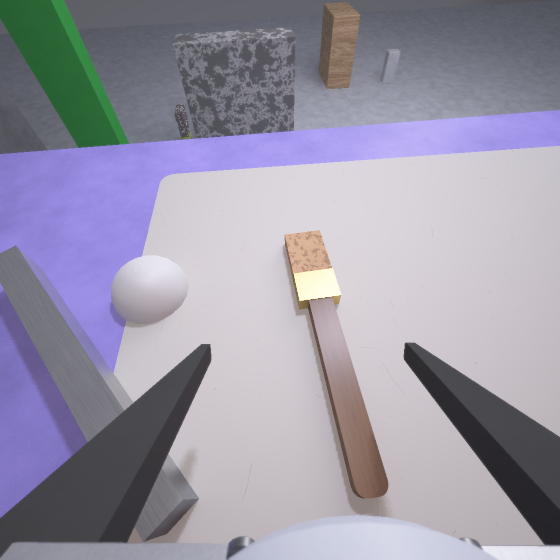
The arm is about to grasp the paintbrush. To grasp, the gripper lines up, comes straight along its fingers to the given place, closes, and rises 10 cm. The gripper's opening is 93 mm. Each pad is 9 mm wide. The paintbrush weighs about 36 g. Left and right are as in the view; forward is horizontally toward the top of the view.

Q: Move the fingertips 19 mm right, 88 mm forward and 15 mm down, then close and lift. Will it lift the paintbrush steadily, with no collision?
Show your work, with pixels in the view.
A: Open fingertips: (259, 240) and (393, 238)
Their height above the table: 50 mm
Way in: clear.
Between the pads: nothing. They close 45 mm to the side of it.
Answer: No

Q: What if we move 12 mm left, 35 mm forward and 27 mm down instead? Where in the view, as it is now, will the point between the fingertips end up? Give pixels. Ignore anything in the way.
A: (283, 314)

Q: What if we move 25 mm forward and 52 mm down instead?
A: (300, 344)

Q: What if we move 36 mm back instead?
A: (311, 434)

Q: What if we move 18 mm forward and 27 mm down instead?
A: (302, 340)
